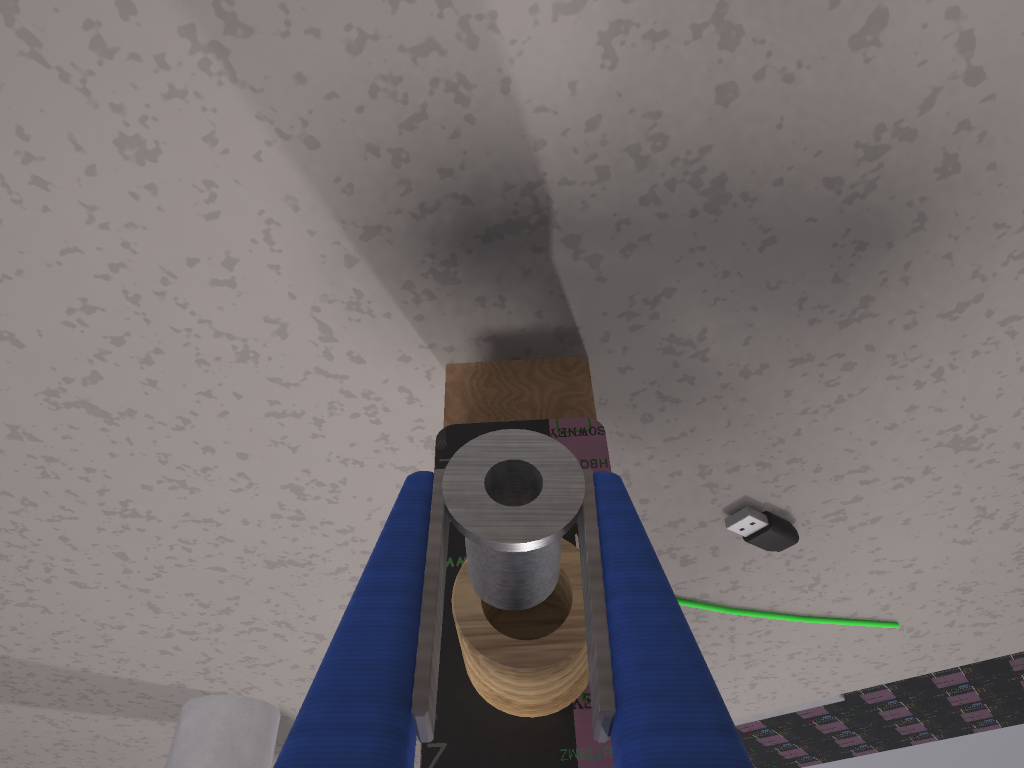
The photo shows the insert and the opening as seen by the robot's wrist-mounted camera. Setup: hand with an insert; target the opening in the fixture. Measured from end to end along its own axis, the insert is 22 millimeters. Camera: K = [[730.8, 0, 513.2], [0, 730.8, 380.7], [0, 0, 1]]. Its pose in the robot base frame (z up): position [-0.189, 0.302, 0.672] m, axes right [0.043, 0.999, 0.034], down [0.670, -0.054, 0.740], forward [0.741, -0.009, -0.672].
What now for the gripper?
Swing the insert's tail end 3° left and 3° to the near side, pivoting on its leading end. Shift the insert 2 mm right and 2 mm to the far side. Then guide it straight in.
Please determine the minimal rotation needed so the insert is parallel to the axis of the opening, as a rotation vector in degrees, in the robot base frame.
[0, 3, 3]
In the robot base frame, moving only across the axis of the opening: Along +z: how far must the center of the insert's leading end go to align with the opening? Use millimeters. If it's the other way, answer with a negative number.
-2
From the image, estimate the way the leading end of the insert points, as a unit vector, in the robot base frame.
[1.00, -0.05, 0.06]
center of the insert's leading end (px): (513, 568)
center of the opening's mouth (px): (526, 595)
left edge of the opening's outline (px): (480, 598)
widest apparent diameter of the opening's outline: 92 px
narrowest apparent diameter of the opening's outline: 86 px
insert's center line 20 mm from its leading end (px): (513, 492)
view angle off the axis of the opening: 26°
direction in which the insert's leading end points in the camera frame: [0.00, 0.71, 0.70]
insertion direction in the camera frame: [0.04, 0.67, 0.74]
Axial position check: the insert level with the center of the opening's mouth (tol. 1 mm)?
no
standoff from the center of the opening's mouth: 13 mm
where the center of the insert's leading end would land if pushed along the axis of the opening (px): (517, 605)
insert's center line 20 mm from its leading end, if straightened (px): (507, 499)
